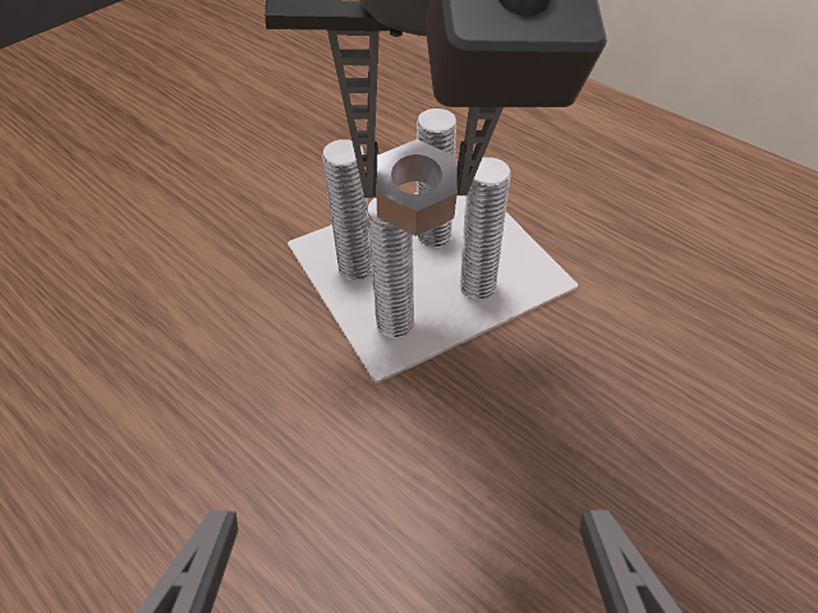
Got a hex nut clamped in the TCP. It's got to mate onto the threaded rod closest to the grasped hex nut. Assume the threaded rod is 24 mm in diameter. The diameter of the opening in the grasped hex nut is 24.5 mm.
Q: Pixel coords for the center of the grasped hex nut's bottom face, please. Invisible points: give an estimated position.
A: [415, 200]
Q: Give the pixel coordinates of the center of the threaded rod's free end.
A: [389, 207]
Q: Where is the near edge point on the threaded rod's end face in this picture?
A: [389, 222]
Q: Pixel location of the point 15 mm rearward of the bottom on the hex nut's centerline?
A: [416, 181]
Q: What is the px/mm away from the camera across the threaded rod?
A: 1.3
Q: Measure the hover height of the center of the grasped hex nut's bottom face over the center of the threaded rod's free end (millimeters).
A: 4.6
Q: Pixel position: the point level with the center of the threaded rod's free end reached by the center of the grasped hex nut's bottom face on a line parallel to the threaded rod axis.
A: [415, 207]
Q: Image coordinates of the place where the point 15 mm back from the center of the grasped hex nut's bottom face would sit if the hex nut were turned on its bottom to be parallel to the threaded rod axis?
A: [415, 176]
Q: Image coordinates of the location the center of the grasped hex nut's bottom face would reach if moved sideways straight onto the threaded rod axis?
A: [388, 200]
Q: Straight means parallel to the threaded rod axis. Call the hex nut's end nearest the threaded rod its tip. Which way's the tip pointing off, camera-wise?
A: Away from the camera.
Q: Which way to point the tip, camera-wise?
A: Toward the camera.
